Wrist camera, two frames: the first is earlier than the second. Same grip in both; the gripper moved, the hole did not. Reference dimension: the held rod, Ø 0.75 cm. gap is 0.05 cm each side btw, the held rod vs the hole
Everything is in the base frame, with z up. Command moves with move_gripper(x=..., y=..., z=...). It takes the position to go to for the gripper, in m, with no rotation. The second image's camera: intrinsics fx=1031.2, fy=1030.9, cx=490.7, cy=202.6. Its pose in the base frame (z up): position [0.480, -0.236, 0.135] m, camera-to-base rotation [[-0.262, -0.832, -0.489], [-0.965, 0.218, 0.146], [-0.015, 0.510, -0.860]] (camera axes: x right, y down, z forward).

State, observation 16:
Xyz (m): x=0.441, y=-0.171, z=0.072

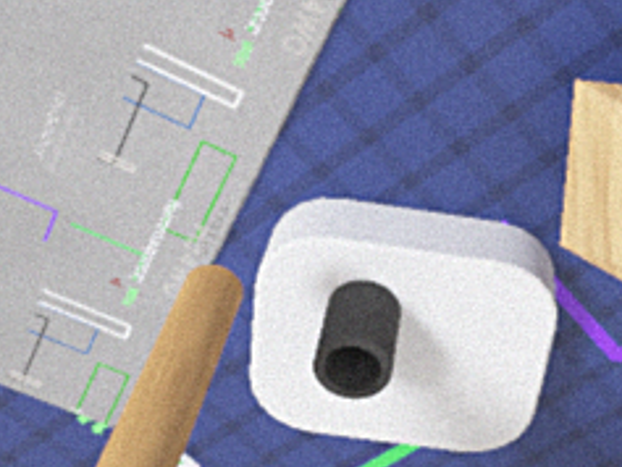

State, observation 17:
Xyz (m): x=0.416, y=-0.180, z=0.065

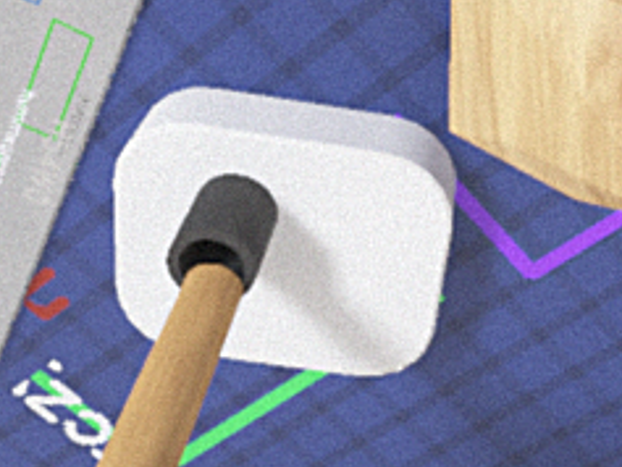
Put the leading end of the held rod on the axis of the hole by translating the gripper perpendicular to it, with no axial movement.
move_gripper(x=0.419, y=-0.181, z=0.065)
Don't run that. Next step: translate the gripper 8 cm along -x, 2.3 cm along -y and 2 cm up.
move_gripper(x=0.336, y=-0.203, z=0.085)
